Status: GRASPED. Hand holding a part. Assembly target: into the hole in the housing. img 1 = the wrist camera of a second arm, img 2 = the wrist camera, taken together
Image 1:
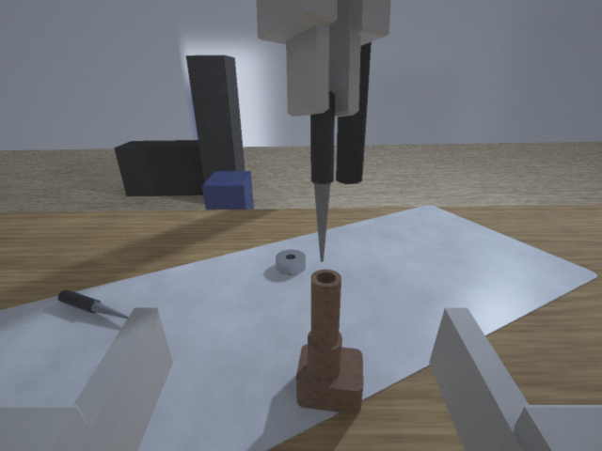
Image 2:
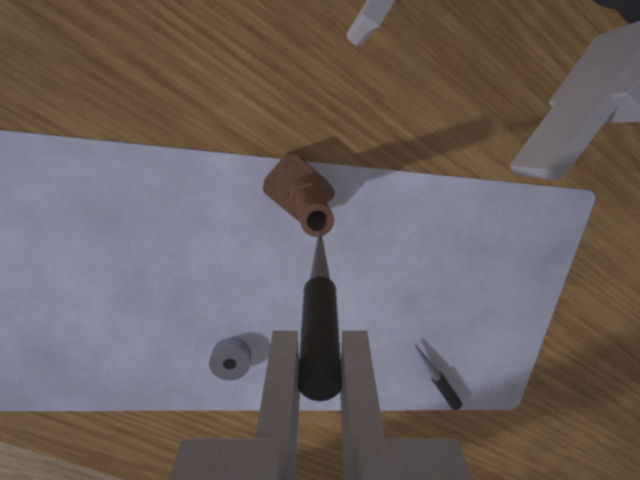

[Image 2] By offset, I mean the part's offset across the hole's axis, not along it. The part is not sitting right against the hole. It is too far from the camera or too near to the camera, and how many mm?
Too far from the camera, by 3.3 mm.
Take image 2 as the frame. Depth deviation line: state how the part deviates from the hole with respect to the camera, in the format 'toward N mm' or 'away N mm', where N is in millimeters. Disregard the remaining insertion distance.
away 3.3 mm
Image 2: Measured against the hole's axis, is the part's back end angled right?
No
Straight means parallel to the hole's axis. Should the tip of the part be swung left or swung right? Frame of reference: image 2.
It should be swung left.
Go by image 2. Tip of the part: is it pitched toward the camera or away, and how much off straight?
Toward, 6.9°
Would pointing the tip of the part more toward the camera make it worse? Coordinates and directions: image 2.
Yes
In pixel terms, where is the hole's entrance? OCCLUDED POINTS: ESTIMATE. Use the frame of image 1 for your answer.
[326, 277]
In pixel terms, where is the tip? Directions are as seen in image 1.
[321, 261]
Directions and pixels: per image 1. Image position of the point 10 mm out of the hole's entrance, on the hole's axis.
[326, 261]
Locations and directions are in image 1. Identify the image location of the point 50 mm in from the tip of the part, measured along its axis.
[322, 162]
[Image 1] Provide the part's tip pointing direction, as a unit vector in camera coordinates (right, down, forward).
[0.01, 0.97, 0.23]
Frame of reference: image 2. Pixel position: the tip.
[319, 233]
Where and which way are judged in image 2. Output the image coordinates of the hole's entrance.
[317, 220]
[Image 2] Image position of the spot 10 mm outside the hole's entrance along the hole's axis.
[319, 227]
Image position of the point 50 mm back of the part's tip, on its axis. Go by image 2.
[319, 306]
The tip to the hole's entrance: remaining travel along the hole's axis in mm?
8.1 mm
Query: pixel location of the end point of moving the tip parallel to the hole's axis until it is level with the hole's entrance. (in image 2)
[317, 227]
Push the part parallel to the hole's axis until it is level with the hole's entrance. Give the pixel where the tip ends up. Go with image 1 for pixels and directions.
[321, 274]
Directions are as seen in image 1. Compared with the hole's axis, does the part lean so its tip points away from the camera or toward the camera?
Toward
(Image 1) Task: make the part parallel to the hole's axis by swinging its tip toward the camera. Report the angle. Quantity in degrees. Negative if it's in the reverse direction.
-11.7
